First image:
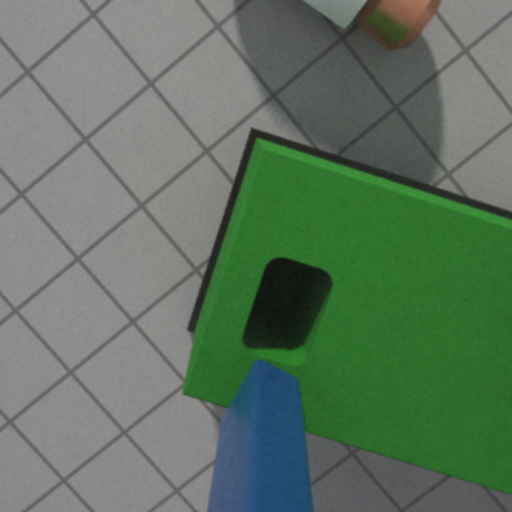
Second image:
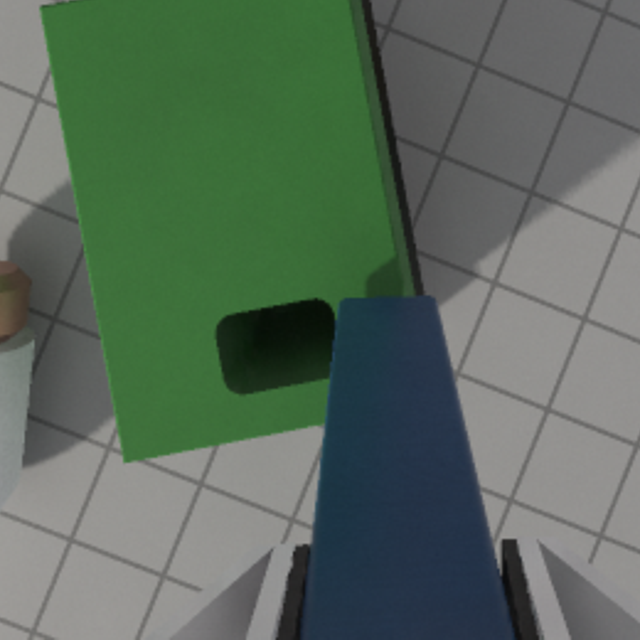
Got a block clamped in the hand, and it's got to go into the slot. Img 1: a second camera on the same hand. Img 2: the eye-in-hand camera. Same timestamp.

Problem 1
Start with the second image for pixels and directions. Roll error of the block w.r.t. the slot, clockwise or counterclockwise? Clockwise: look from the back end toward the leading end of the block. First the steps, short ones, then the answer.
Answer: Across its leading end, its midline runs from x=338, y=328 to x=437, y=325
Matched to the slot, that would run from x=339, y=336 to x=437, y=316
So it's rolled about 10° clockwise
Answer: clockwise
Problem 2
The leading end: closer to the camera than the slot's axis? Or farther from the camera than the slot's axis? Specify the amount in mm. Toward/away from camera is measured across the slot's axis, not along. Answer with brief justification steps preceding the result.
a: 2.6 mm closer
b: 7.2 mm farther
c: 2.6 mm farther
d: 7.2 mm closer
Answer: The second image: leading end at x=388, y=326, slot at x=278, y=346
The first image: leading end at x=259, y=404, slot at x=287, y=312
Let g be the gap along the axis, d the offset away from the second image's camera, and s the offset to the right in the second image
s ≈ 16.0 mm
In the second image it looks -8.4 mm out along the axis: 0.34 g + 0.93 d - 0.15 s = -8.4
In the first image it looks 15.1 mm out along the axis: 0.27 g - 0.78 d + 0.56 s = 15.1
Solving: g = 2.0 mm, d = -7.2 mm
Answer: d
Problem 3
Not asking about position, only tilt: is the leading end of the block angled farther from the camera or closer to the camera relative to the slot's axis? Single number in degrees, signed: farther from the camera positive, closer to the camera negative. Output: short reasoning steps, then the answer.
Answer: If it were straight, the block would be seen about 17° from end-on
It's seen about 19° from end-on
Its back end leans 19 - 17 = 2° farther from the camera, so its leading end points closer to the camera
Answer: -2
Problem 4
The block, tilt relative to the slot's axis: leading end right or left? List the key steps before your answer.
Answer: Leading end at x=388, y=326
50 mm back along its center line: x=397, y=496
If it were straight, that would be at x=382, y=482
The difference has a component of 17.5 px right
At about 9.97 px/mm, that's 17.5 / 9.97 = 1.8 mm
Its back end leans asin(1.8 / 50) = 2° that way, so its leading end points left
Answer: left
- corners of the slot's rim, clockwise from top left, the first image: x=269, y=252, x=337, y=274, x=304, y=370, x=237, y=349
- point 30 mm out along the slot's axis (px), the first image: x=300, y=367
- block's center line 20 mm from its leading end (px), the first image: x=258, y=454
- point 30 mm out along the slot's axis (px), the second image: x=246, y=427
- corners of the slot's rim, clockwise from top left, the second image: x=211, y=317, x=330, y=294, x=345, y=375, x=226, y=398
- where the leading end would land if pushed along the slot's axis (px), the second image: x=388, y=322
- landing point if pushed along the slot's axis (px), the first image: x=259, y=400
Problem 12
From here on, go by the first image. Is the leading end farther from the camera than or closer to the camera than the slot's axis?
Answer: farther
